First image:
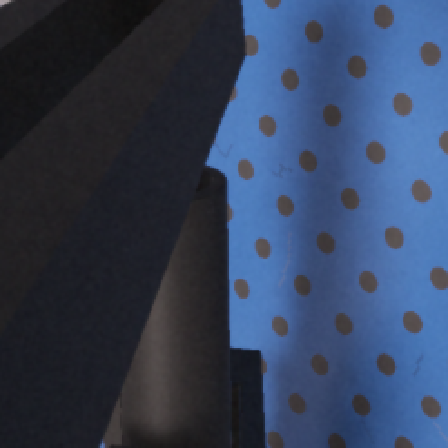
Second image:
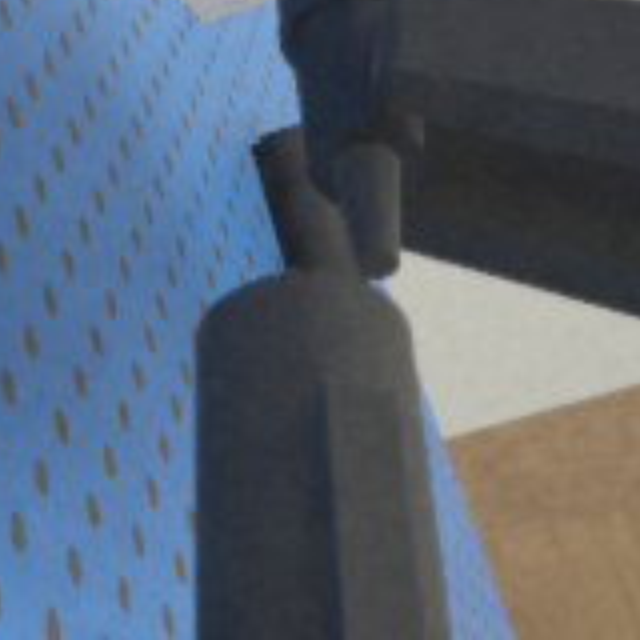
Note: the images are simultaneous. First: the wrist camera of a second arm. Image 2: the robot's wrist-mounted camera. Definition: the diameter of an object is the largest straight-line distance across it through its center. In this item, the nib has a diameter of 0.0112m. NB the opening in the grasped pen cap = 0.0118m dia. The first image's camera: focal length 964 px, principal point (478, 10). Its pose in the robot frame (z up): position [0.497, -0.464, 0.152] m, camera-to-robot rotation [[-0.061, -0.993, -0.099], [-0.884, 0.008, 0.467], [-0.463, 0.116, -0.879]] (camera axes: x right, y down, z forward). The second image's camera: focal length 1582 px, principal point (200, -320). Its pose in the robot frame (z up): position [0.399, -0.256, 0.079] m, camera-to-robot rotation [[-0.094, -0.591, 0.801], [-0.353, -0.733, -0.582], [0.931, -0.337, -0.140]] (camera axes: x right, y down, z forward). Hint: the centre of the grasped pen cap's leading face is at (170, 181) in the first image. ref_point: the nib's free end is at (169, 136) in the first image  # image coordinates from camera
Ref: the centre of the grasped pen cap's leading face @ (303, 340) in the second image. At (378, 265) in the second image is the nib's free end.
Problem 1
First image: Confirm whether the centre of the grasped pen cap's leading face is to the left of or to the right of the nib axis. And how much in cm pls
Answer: left, 0.02 cm
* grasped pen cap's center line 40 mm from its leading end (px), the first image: (177, 432)
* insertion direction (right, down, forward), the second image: [0.00, -0.50, 0.86]
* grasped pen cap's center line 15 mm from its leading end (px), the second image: (316, 541)

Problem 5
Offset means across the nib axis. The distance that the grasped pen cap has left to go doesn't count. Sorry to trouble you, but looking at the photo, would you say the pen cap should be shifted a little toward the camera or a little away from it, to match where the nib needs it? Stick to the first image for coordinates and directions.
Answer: toward

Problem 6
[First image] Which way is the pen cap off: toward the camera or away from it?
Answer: Away from the camera, 7.3 mm.
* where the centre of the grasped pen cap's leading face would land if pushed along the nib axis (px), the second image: (296, 237)
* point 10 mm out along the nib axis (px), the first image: (172, 206)

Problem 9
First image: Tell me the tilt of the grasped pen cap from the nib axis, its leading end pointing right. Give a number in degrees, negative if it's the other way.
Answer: 0
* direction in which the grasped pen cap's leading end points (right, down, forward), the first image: [0.04, -0.98, -0.20]
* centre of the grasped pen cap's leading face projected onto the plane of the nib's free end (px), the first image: (168, 119)
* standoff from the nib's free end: 0.92 cm
